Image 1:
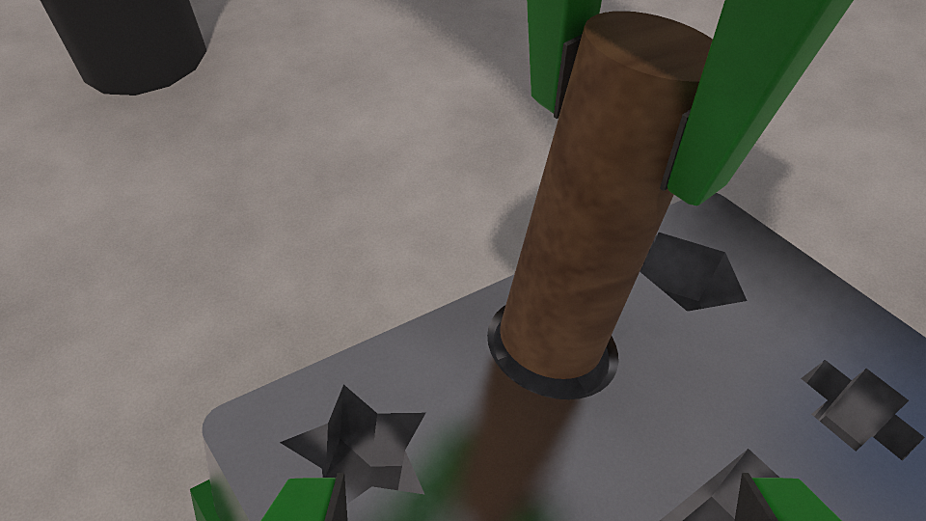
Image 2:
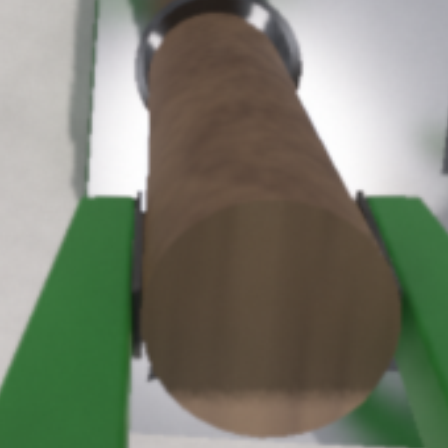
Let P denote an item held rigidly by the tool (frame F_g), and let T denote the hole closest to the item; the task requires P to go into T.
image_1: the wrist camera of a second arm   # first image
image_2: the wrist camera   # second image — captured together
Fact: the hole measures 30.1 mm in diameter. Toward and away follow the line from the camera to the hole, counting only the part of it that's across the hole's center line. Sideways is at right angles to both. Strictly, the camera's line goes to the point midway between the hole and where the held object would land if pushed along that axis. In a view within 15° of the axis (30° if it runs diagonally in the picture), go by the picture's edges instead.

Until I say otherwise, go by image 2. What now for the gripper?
It's lined up and straight, so slide it straight in.
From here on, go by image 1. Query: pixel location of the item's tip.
(551, 336)
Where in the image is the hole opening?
(553, 344)
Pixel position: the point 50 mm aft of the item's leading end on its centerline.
(610, 174)
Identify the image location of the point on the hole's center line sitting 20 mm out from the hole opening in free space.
(573, 288)
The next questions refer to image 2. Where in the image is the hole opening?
(218, 69)
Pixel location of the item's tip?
(215, 78)
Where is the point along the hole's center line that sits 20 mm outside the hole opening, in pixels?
(226, 104)
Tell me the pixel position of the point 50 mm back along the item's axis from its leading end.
(241, 193)
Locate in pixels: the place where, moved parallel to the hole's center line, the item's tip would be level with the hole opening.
(214, 73)
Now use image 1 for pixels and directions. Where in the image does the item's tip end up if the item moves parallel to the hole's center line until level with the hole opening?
(549, 343)
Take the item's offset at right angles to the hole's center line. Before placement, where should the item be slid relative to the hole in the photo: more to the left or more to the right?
It should be slid more to the right.
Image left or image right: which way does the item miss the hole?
Image left
